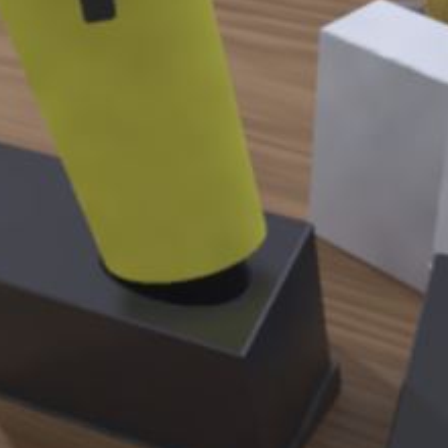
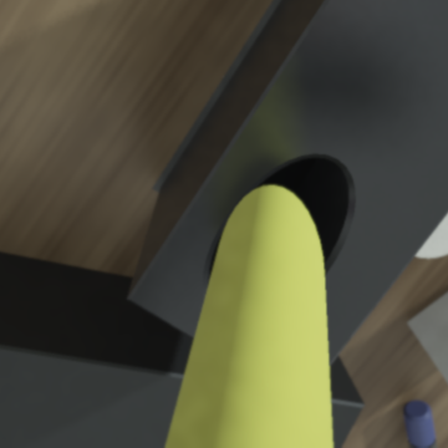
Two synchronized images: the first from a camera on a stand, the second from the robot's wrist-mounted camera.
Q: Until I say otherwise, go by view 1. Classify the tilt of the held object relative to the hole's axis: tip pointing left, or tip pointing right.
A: right

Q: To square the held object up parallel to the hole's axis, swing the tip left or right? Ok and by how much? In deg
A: left, 2.7°

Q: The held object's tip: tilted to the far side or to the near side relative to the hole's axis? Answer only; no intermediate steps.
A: far side

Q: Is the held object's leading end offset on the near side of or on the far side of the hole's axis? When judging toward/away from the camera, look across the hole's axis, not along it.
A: near side

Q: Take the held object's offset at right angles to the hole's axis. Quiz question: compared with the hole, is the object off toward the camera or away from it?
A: Toward it

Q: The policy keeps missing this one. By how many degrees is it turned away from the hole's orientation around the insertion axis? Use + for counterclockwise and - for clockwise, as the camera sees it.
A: 30.3°

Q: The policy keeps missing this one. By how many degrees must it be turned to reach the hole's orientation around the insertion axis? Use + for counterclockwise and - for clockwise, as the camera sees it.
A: -30.3°
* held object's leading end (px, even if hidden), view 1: [185, 247]
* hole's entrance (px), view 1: [173, 265]
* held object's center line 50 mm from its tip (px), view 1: [138, 104]
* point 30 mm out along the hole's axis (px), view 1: [150, 180]
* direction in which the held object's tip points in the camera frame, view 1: [0.27, 0.46, 0.85]
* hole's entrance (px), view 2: [276, 244]
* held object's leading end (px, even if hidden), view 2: [268, 283]
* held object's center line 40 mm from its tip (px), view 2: [254, 421]
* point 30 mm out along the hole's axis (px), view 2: [282, 332]
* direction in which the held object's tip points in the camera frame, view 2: [0.19, -0.20, 0.96]
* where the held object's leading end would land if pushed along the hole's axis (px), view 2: [267, 263]
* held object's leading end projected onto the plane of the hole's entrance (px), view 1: [190, 267]
